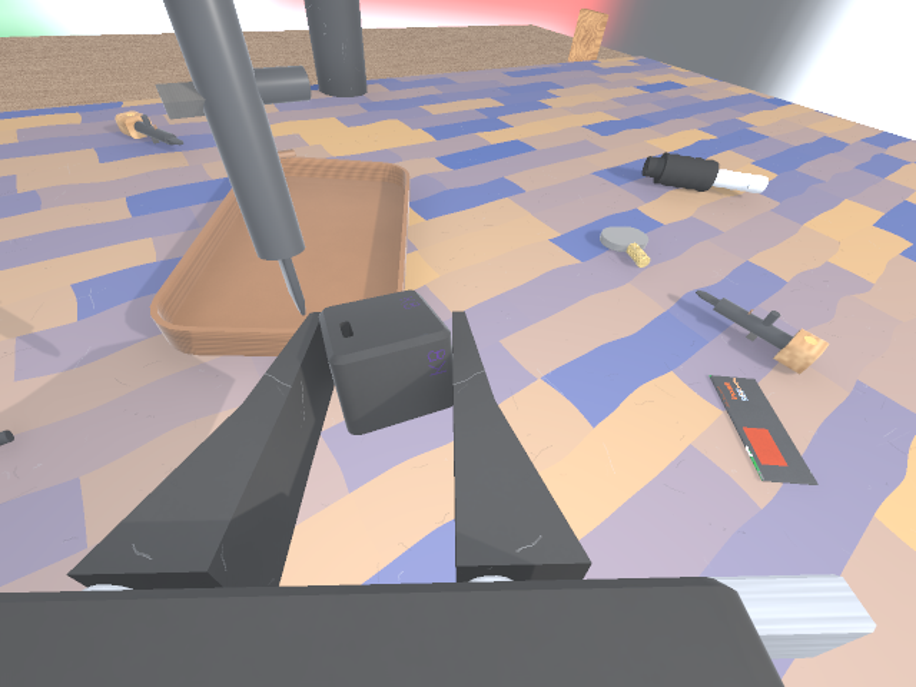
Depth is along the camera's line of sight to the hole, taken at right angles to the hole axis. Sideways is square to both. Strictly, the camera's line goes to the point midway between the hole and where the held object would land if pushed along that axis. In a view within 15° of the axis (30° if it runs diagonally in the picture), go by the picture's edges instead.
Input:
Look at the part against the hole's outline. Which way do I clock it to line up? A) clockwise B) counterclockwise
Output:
A
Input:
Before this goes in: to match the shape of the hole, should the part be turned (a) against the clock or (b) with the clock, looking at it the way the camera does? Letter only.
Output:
b
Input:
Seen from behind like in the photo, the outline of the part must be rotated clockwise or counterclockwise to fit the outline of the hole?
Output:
clockwise
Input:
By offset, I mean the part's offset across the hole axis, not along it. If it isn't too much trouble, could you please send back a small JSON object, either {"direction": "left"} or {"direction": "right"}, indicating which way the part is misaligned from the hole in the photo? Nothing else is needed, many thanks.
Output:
{"direction": "left"}
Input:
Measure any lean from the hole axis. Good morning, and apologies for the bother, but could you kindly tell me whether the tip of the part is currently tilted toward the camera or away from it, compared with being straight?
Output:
Away
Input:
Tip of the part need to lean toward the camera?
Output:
Yes
